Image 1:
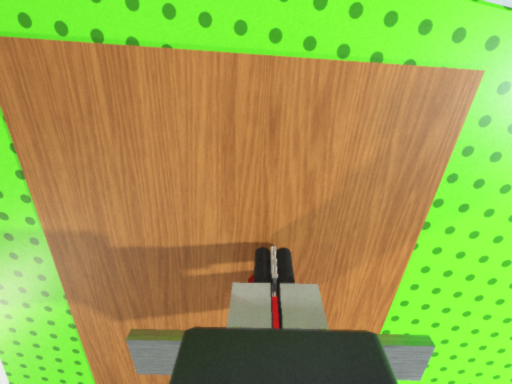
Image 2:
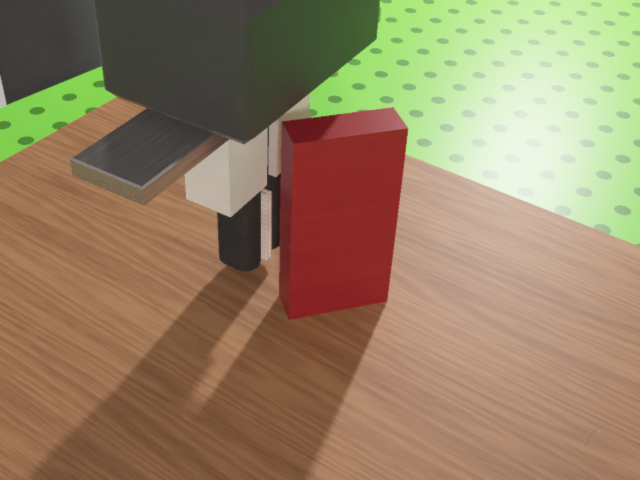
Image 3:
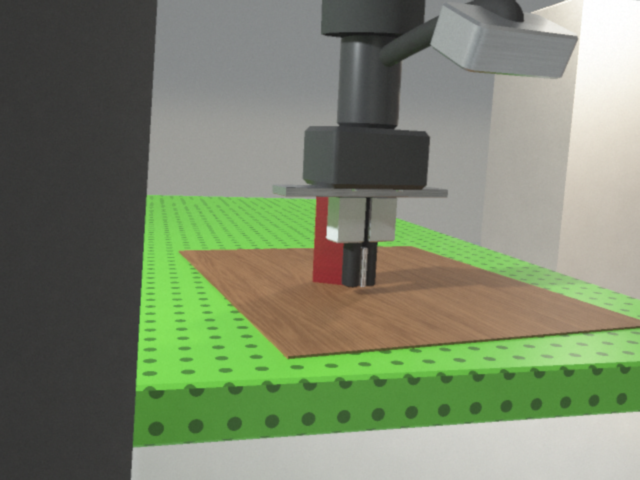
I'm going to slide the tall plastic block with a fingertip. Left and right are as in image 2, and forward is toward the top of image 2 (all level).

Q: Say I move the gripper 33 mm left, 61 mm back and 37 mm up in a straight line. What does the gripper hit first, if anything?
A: Nothing
